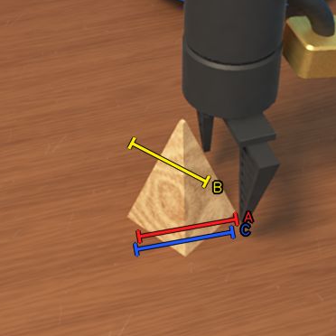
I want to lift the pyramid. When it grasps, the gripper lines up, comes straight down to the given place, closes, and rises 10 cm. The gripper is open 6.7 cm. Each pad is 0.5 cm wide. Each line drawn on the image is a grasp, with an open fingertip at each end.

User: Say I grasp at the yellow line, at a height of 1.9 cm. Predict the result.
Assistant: A finger hits the pyramid on the way in.
